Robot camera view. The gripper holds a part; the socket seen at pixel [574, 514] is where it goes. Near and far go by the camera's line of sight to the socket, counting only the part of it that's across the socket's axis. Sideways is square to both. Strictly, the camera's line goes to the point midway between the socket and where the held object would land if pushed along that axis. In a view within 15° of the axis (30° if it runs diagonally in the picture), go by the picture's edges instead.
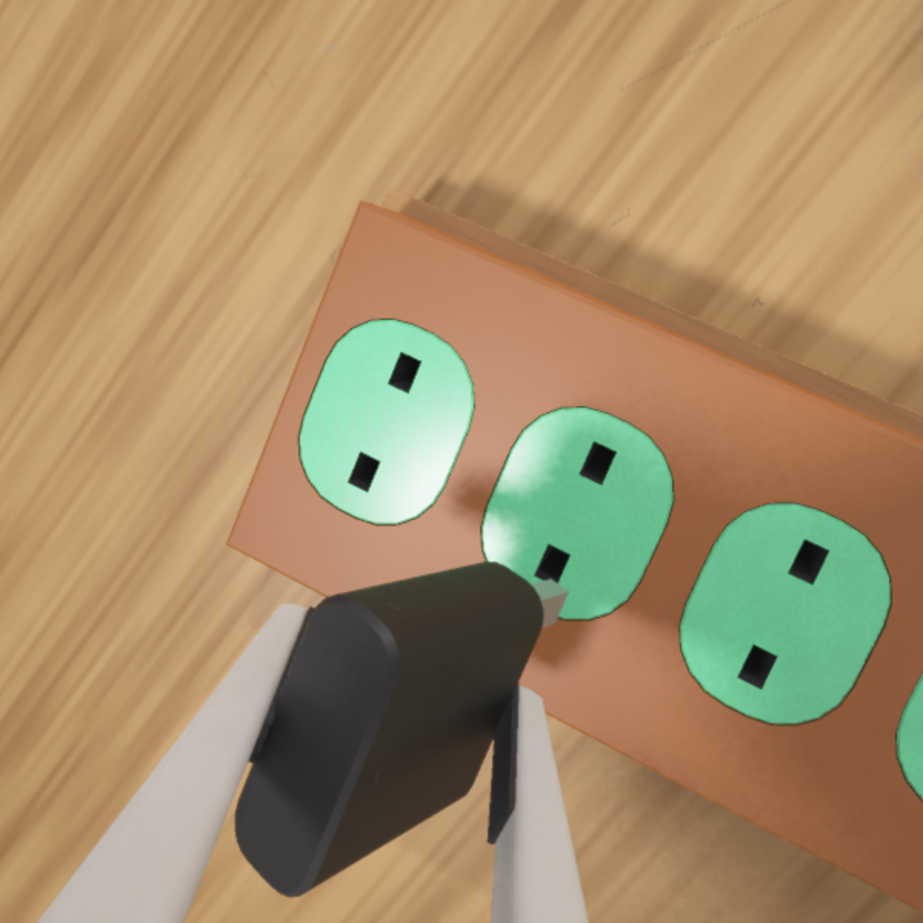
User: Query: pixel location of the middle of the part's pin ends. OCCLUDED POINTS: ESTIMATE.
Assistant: (529, 655)
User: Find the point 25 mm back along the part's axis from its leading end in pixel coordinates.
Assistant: (445, 691)
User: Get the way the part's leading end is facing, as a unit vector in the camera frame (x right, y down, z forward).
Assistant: [0.52, 0.07, 0.85]
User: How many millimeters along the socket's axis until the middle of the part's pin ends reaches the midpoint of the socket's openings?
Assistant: 18 mm
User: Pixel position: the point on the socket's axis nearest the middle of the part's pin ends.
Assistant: (558, 537)
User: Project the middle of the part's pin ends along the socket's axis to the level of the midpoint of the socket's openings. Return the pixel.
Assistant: (549, 620)
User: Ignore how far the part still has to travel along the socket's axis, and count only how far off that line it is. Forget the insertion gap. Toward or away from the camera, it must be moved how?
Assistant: Toward the camera
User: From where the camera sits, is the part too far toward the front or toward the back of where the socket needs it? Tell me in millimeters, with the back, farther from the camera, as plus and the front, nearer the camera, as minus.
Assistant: +21 mm
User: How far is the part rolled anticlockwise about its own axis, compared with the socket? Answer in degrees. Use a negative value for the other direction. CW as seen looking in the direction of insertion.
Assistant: 0
